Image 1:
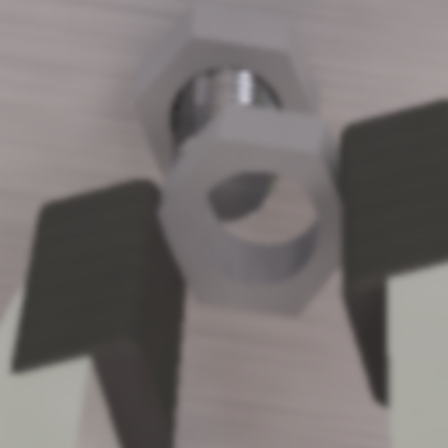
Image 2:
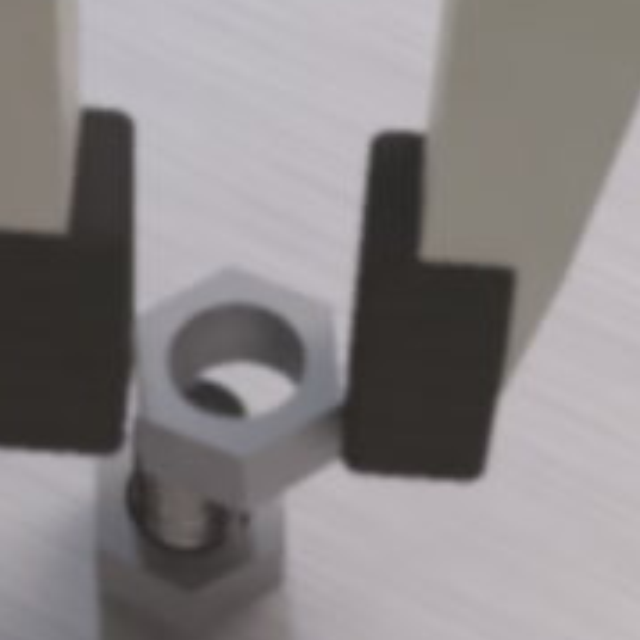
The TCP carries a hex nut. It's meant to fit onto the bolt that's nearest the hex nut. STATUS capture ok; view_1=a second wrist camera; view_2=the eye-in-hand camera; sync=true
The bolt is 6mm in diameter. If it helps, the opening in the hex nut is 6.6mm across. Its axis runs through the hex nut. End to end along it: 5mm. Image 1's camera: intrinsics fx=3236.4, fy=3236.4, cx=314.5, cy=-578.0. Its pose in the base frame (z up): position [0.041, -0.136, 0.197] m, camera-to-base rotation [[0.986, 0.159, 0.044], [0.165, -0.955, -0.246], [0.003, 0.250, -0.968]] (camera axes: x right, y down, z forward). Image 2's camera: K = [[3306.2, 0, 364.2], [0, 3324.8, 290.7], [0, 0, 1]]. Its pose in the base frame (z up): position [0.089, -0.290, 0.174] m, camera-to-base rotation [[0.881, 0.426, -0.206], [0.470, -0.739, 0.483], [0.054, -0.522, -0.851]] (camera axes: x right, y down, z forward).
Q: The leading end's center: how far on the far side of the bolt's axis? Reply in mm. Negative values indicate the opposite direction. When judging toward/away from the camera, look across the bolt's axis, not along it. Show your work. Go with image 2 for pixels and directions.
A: Image 2: leading end at (239, 420), bolt at (191, 425)
Image 1: leading end at (265, 188), bolt at (223, 178)
Let g be the gap along the axis, d the offset away from image 2's camera, and s the offset to the right in image 2
s ≈ 2.3 mm
In image 2 it looks 0.3 mm out along the axis: 0.49 g + 0.87 d - 0.01 s = 0.3
In image 1 it looks 0.4 mm out along the axis: 0.46 g - 0.82 d - 0.32 s = 0.4
Solving: g = 1.6 mm, d = -0.5 mm
So: -0.5
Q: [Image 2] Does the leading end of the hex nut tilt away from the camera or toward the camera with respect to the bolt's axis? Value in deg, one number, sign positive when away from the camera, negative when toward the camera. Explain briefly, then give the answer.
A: If it were straight, the hex nut would be seen about 29° from end-on
It's seen about 34° from end-on
Its rear end leans 34 - 29 = 5° away from the camera, so its leading end points toward the camera
So: -5
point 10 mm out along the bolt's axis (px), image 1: (219, 268)
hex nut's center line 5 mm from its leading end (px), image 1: (257, 227)
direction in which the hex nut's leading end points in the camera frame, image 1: [0.07, -0.19, 0.98]
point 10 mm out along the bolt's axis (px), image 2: (193, 319)
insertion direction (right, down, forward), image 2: [-0.05, 0.52, 0.85]
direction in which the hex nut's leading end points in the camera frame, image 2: [0.00, 0.59, 0.81]
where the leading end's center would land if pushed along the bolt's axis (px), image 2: (238, 436)
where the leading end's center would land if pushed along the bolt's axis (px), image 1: (266, 174)
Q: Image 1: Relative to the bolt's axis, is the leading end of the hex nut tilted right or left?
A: right
